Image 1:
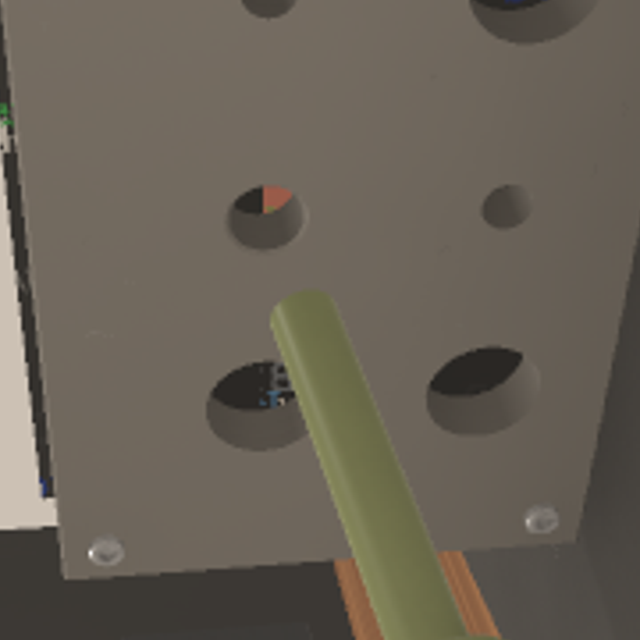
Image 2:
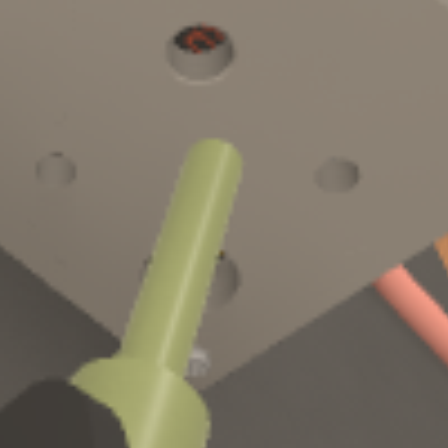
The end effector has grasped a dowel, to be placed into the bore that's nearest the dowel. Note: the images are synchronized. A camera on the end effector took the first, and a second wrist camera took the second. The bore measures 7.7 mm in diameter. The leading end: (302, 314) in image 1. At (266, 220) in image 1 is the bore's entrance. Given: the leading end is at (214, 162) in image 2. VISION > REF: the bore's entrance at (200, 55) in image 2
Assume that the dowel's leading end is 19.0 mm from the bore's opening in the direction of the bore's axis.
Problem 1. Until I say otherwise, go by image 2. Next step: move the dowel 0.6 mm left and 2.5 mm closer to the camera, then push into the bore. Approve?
Not yet. Tilt the dowel's rear end 12 degrees right, pivoting on its leading end. Then make that move, and push it straight in.
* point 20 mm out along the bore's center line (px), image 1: (292, 342)
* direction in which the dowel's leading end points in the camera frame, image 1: [-0.24, -0.74, 0.63]
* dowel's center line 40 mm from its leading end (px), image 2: (134, 418)
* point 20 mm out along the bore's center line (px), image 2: (207, 149)
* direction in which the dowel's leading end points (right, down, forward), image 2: [0.35, -0.54, 0.77]
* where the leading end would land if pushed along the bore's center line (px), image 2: (206, 72)
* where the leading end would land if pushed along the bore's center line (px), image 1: (277, 200)
